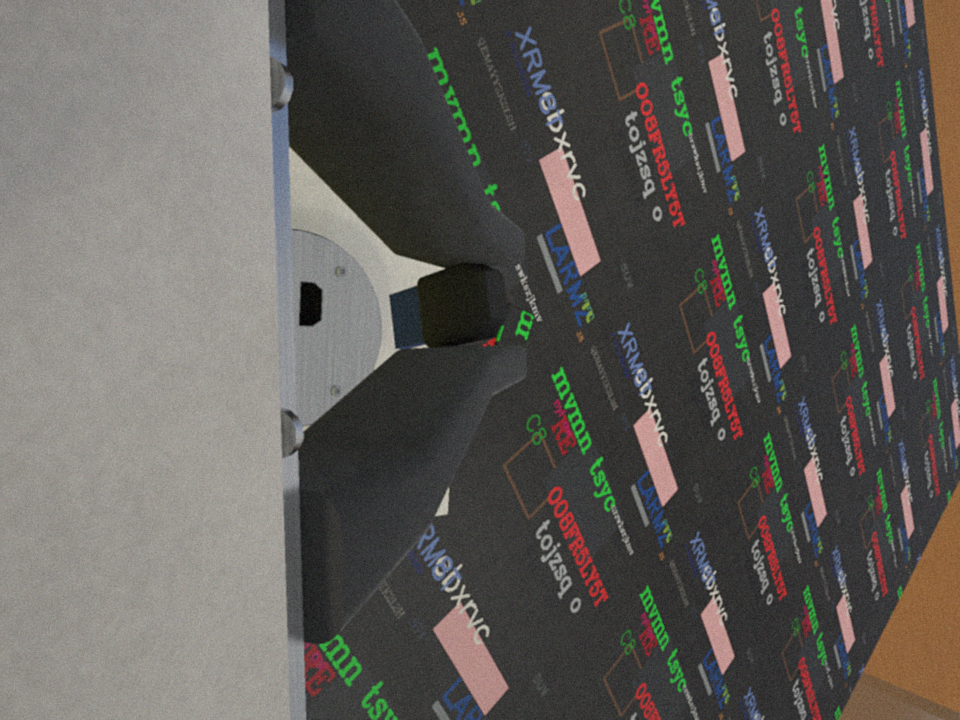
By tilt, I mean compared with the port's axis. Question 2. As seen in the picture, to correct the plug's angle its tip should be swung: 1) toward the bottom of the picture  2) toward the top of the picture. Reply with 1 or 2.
2
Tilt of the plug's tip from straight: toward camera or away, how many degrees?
Toward, 9°
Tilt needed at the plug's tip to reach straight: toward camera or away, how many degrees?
Away, 9°
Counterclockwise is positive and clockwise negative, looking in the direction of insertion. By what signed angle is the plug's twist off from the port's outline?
+3°
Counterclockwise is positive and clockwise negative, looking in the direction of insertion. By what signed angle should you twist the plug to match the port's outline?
-3°
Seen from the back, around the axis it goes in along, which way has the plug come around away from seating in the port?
Counterclockwise
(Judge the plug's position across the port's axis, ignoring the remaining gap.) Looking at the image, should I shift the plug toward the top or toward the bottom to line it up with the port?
Shift it toward the top of the image.
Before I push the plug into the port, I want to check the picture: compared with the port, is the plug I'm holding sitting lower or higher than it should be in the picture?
lower
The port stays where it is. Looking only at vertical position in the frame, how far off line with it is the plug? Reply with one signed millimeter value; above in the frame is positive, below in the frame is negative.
-4.5 mm
